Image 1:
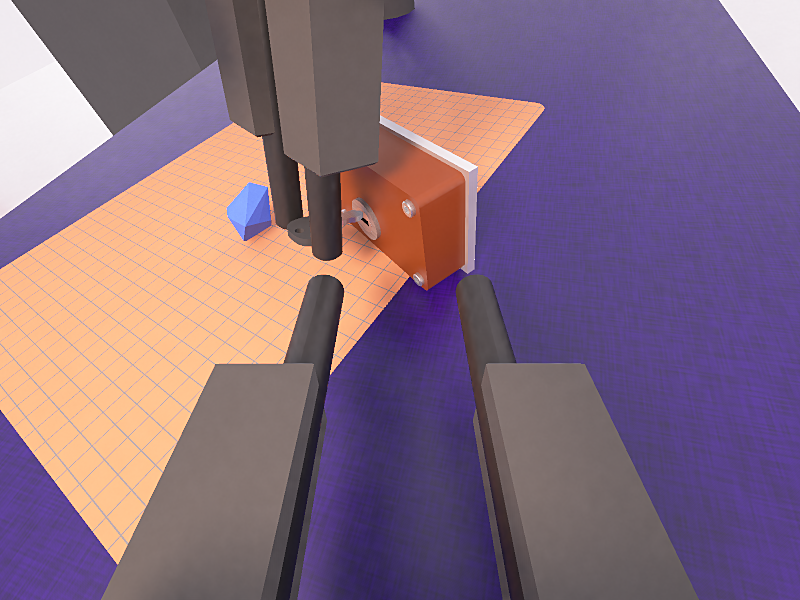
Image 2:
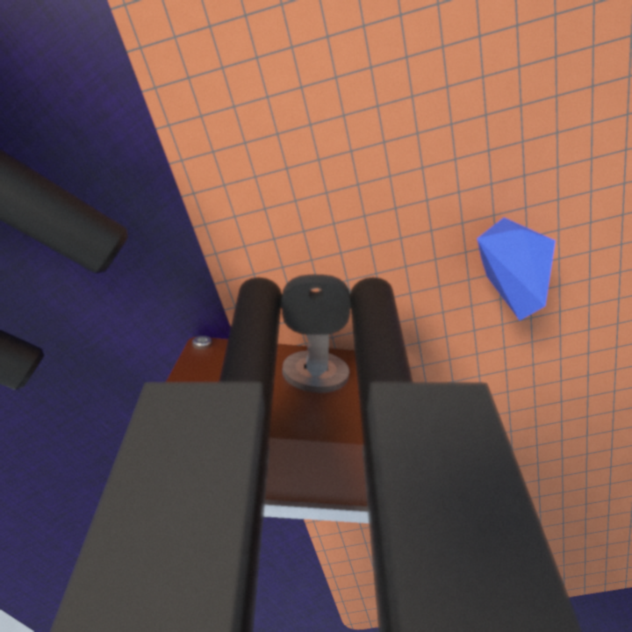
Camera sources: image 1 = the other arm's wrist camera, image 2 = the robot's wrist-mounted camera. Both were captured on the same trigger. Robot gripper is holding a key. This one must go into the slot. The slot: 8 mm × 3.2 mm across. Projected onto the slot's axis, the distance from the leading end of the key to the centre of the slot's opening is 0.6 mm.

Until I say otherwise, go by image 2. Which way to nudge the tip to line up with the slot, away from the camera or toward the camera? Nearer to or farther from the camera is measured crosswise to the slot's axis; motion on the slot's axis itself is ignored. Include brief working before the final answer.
Image 2: tip at (316, 372), slot at (316, 367)
Image 1: tip at (361, 213), slot at (364, 220)
Let g be the gap along the axis, d the offset away from image 2's camera, and s the offset to the right in image 2
s ≈ 0.2 mm
In image 2 it looks -1.7 mm out along the axis: 0.85 g + 0.53 d = -1.7
In image 1 it looks -3.2 mm across the axis (down is positive): 0.72 d - 0.69 s = -3.2
Solving: g = 0.7 mm, d = -4.3 mm
Final answer: Away
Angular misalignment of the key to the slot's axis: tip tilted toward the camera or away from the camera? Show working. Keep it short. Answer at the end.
If it were straight, the key would be seen about 57° from end-on
It's seen about 41° from end-on
Its back end leans 57 - 41 = 16° toward the camera, so its tip points away from the camera
Final answer: Away
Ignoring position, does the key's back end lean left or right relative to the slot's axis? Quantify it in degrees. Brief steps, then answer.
Tip at (316, 372)
30 mm back along its center line: (316, 298)
If it were straight, that would be at (326, 284)
The difference has a component of 8.6 px left
At about 3.59 px/mm, that's 8.6 / 3.59 = 2.4 mm
Its back end leans asin(2.4 / 30) = 5° that way, so its tip points right
Final answer: Left, 5°
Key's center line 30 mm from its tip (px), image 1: (306, 232)
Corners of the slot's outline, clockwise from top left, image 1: (359, 213), (368, 221), (369, 226), (360, 219)
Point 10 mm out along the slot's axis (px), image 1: (346, 229)
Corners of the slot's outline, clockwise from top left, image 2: (303, 363), (328, 365), (328, 371), (303, 369)
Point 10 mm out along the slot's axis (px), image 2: (319, 340)
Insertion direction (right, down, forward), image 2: [-0.10, 0.90, 0.43]
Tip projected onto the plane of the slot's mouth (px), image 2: (315, 374)
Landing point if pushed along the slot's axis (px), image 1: (362, 213)
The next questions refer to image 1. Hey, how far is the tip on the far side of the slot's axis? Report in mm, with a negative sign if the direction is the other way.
-2.8
